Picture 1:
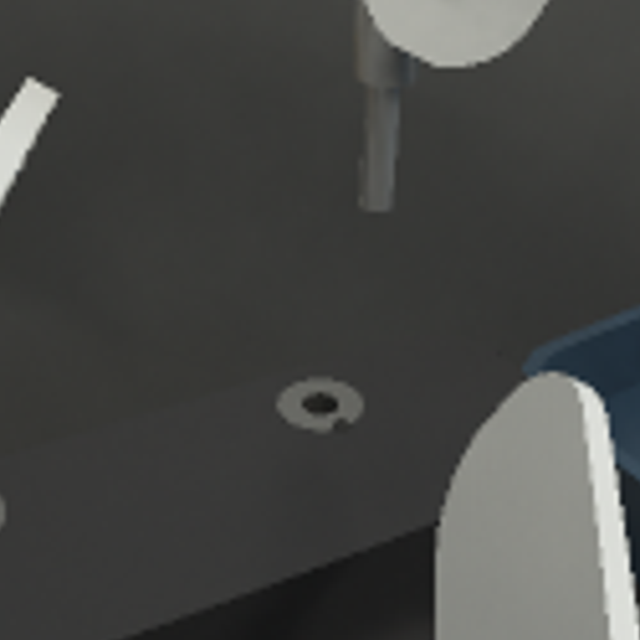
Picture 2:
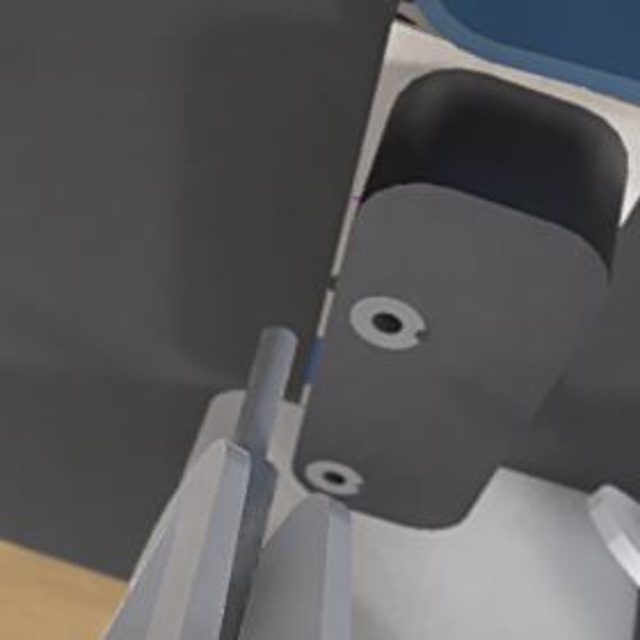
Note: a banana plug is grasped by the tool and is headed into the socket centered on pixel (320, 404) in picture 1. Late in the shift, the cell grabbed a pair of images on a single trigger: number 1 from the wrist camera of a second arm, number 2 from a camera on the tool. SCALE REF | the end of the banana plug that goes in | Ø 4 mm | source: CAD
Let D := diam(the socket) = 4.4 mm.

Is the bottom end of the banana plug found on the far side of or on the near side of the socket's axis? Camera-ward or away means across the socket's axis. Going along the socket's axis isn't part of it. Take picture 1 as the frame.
Far side
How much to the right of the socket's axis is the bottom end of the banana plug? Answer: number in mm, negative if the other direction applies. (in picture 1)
+5.9
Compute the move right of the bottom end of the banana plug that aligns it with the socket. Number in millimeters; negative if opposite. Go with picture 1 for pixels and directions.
-5.9
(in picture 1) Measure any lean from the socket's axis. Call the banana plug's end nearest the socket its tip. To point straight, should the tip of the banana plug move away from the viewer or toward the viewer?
toward
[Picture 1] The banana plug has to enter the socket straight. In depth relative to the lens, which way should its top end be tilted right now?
Away from the lens
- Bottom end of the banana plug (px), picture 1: [375, 208]
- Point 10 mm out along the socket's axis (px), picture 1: [321, 332]
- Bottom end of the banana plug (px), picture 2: [280, 334]
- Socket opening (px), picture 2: [387, 323]
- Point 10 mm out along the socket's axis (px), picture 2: [369, 381]
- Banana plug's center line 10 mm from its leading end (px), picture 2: [260, 406]
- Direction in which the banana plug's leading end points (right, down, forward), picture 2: [0.18, -0.88, 0.43]
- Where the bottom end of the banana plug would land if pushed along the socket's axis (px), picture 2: [320, 224]
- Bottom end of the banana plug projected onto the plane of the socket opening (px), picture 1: [370, 328]
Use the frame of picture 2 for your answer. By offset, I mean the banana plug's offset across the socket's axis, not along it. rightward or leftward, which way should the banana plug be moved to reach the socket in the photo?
rightward
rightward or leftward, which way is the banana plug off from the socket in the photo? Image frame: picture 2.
leftward
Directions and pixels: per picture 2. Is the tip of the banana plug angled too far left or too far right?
Too far left
